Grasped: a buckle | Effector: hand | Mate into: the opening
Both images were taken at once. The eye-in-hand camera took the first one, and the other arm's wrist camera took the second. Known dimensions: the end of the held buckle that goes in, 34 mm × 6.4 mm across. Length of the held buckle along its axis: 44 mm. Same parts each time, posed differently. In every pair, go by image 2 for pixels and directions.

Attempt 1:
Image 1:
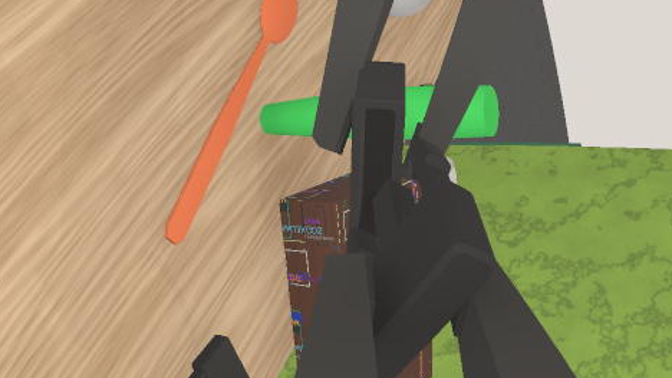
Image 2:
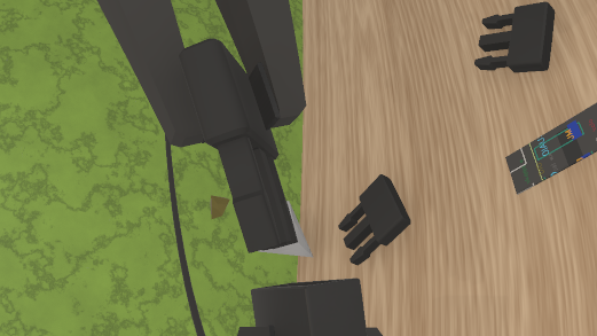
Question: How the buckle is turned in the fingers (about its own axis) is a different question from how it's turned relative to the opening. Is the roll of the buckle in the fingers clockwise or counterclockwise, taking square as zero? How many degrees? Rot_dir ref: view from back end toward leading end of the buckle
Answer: Clockwise, 29 degrees
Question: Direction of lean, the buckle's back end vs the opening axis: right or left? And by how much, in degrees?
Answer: Left, 7 degrees
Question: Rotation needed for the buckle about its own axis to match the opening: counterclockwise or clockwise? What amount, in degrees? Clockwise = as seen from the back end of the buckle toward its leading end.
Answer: Counterclockwise, 29 degrees

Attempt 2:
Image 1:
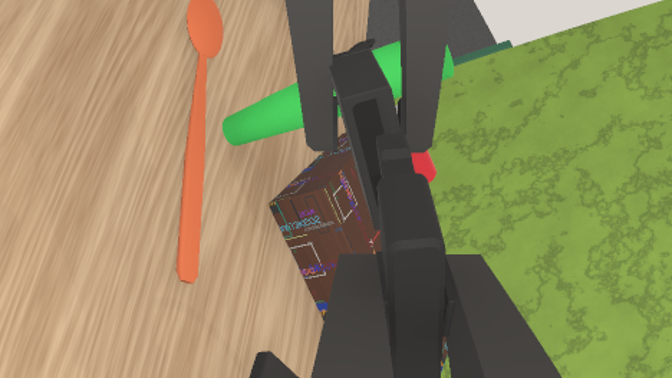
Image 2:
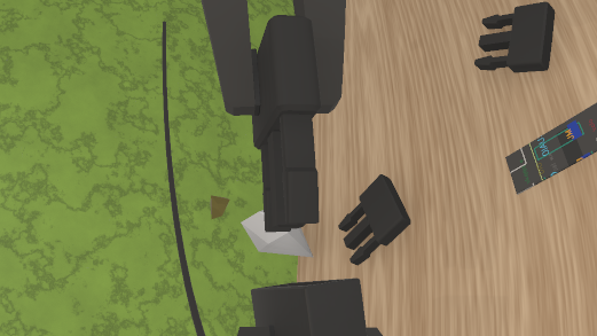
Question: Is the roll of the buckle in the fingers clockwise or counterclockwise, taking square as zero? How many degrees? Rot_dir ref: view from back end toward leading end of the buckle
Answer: Counterclockwise, 6 degrees
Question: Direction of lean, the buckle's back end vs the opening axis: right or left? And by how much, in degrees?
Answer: Right, 7 degrees
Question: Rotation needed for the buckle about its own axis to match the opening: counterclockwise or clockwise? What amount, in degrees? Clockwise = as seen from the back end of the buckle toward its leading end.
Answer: Counterclockwise, 8 degrees

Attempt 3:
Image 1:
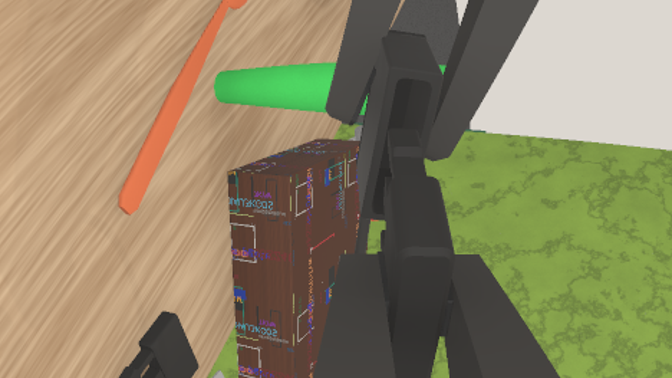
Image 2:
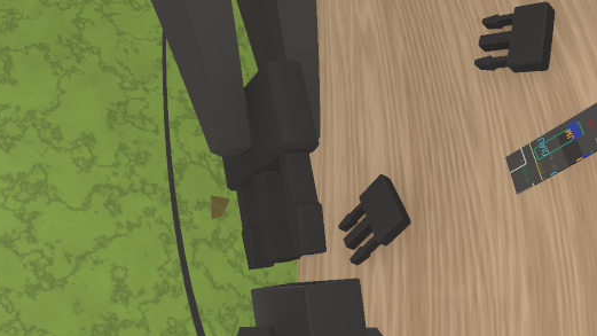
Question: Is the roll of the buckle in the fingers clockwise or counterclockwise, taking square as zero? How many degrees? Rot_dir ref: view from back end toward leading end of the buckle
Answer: 0 degrees
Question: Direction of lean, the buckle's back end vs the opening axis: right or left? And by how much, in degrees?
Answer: 0 degrees
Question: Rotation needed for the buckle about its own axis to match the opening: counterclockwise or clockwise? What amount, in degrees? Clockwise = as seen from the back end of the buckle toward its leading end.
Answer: Clockwise, 7 degrees

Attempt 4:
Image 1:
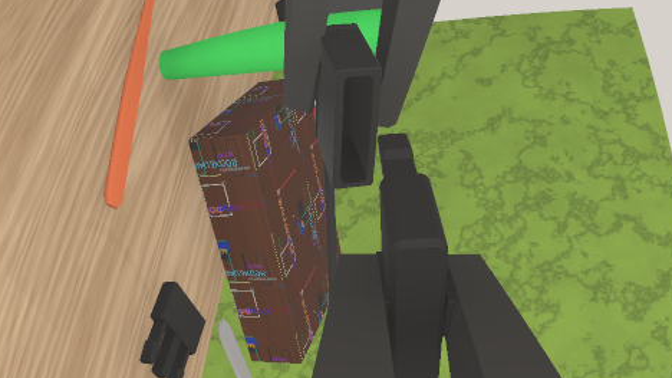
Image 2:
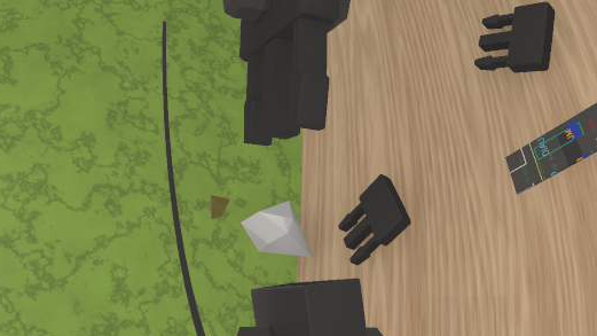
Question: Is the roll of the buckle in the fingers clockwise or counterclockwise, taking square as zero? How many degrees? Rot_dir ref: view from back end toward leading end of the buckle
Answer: Counterclockwise, 5 degrees
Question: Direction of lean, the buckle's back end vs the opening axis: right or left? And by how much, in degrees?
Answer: Right, 13 degrees
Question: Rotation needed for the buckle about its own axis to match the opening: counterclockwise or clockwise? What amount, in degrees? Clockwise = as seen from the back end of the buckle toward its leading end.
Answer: Clockwise, 5 degrees

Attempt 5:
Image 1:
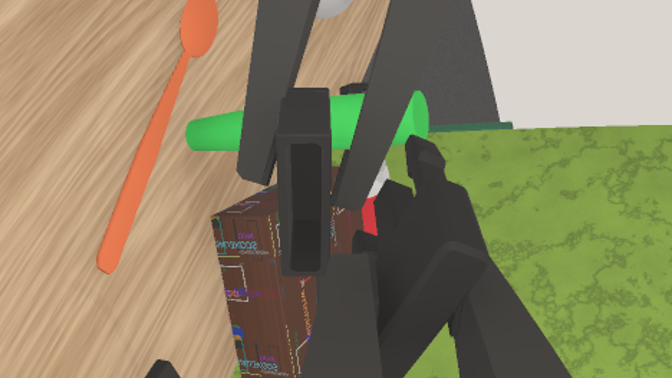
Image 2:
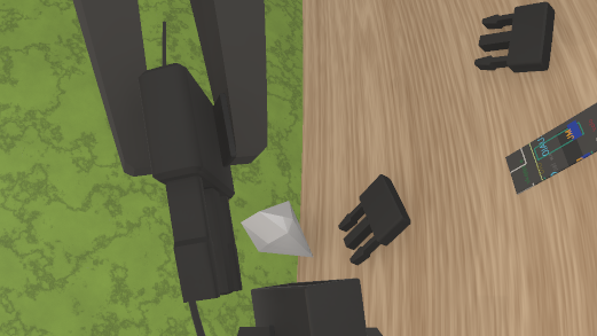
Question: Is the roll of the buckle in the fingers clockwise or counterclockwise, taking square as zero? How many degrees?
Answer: Clockwise, 23 degrees
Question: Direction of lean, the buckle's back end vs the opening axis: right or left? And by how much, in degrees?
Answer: 0 degrees
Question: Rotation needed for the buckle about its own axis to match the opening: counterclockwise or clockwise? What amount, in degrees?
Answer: Counterclockwise, 23 degrees
